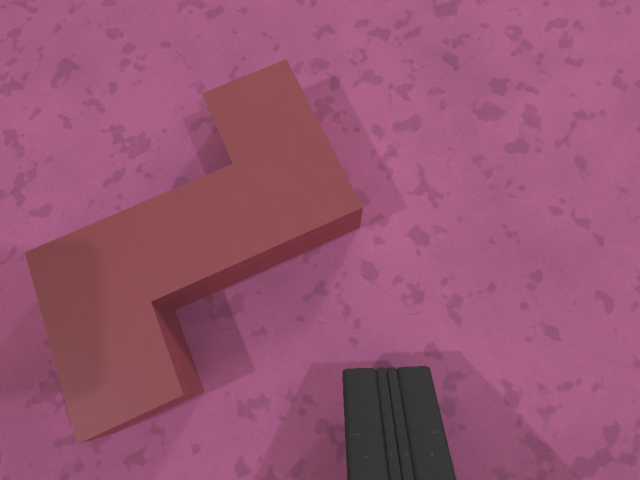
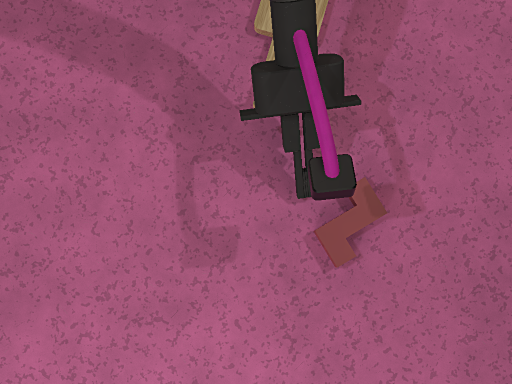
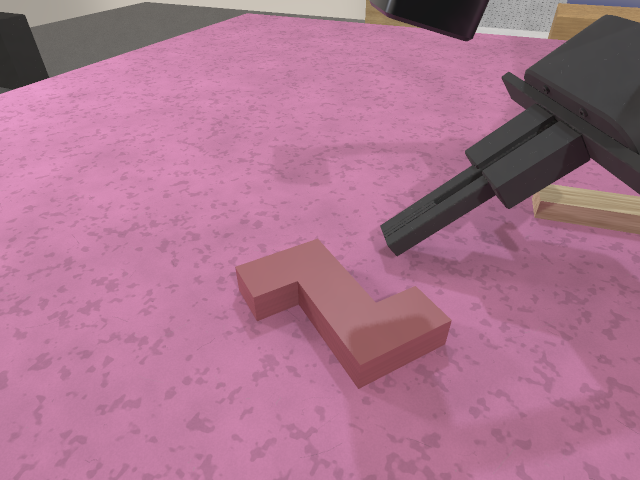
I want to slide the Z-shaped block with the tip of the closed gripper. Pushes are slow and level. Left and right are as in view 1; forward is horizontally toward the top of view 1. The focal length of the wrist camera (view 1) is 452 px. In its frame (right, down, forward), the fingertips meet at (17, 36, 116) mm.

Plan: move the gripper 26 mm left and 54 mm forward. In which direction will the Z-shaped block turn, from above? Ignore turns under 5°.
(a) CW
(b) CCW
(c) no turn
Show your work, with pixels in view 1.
The push goes from (385, 380) to (289, 185).
In view 1, it goes mostly up.
The center of mass is at (203, 239).
The push's line passes right of the center of mass.
Pushing up, right of the center of mass, turns it counterclockwise.
Answer: b

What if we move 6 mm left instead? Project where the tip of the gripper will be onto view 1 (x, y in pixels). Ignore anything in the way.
(360, 380)
